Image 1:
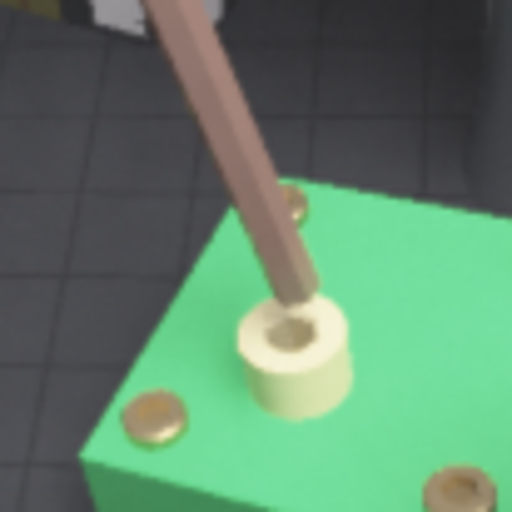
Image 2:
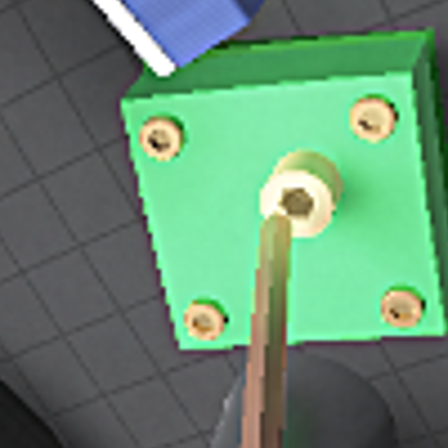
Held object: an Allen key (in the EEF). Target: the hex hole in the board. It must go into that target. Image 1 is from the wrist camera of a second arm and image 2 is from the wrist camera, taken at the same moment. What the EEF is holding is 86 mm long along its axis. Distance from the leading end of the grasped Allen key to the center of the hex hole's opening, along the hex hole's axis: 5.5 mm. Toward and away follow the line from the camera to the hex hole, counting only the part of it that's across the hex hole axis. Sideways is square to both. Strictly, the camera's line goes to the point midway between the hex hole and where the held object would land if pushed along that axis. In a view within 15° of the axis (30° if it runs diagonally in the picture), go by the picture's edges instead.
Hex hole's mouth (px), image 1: x=291, y=332
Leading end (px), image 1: x=298, y=292
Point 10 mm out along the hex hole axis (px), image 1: x=277, y=254
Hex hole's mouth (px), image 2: x=296, y=204
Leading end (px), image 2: x=277, y=226
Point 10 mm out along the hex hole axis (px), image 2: x=279, y=241
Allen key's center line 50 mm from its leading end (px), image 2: x=262, y=443
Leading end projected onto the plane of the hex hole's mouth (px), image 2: x=286, y=206
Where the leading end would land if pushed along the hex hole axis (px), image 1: x=306, y=334
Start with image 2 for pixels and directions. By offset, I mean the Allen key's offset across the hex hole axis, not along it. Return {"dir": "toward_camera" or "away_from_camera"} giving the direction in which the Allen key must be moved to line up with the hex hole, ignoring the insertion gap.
{"dir": "toward_camera"}
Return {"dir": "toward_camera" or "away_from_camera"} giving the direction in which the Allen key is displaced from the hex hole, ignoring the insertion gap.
{"dir": "away_from_camera"}
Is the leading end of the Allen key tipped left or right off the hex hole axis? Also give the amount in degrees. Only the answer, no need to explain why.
Left, 9.0 deg
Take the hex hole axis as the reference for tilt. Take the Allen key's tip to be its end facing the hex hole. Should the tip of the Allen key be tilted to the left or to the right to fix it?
The tip should be tilted to the right.
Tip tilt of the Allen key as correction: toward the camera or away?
As correction, the tip should be tilted 7.5° toward the camera.
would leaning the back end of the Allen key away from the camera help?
yes
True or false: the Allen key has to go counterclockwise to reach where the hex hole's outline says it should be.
False.
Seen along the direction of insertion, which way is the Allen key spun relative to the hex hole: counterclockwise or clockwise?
It's spun counterclockwise.
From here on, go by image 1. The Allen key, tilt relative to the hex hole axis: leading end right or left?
Right
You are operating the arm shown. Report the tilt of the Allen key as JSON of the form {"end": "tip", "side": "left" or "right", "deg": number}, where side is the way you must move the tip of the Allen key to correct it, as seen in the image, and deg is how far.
{"end": "tip", "side": "left", "deg": 10.7}
